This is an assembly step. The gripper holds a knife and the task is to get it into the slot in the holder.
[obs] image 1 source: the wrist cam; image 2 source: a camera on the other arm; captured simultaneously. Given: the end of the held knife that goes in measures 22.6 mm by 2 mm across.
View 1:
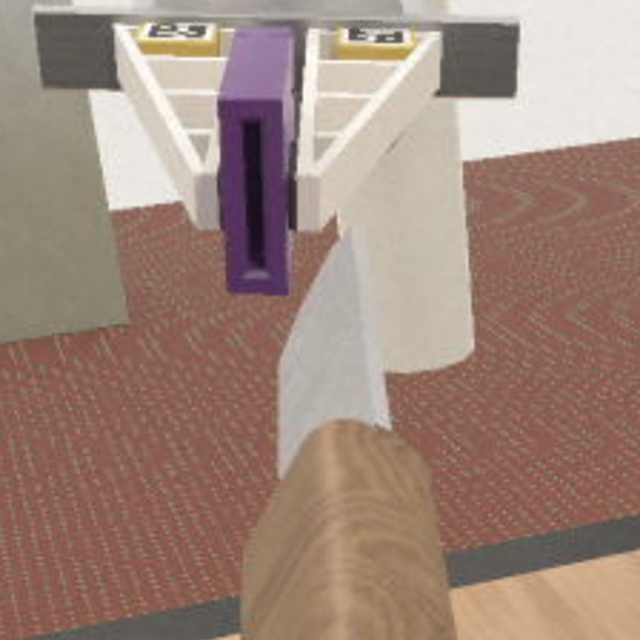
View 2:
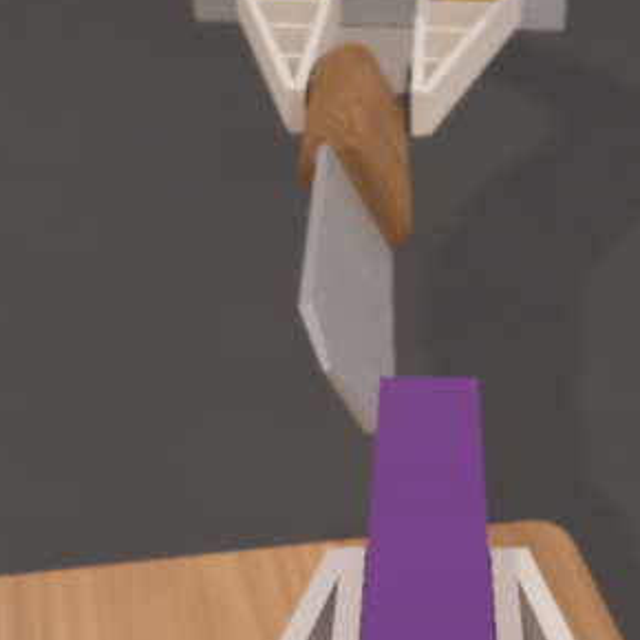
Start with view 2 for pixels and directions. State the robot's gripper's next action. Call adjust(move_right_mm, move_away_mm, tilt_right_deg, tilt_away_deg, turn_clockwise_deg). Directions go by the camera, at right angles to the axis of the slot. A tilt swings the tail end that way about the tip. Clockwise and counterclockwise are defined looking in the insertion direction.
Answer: adjust(10.4, -4.0, 2, 0, -28)
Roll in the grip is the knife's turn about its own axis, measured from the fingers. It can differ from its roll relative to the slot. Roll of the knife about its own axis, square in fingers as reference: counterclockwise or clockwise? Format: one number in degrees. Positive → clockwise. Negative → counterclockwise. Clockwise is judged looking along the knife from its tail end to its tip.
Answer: 28
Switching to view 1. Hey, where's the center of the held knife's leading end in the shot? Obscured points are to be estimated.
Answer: (318, 280)
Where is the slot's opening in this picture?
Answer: (253, 200)
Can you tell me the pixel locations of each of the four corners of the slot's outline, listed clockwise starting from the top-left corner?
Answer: (241, 123), (260, 124), (265, 273), (247, 273)
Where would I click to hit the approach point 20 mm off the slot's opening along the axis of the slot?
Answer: (247, 241)
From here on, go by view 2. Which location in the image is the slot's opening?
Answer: (428, 498)
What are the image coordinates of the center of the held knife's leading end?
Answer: (347, 400)
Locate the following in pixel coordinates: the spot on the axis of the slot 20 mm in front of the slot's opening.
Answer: (428, 406)
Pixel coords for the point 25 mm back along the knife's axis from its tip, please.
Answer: (351, 315)
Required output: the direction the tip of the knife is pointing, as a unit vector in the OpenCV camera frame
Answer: [0.07, 0.59, -0.80]
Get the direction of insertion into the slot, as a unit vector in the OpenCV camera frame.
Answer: [0.04, 0.59, -0.80]
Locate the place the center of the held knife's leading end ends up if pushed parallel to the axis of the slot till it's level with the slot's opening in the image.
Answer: (334, 521)
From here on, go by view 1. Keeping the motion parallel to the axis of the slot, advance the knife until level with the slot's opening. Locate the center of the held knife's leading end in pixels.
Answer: (320, 222)
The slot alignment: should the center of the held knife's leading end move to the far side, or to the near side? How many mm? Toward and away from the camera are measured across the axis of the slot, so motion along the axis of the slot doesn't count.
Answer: 1.9 mm to the near side
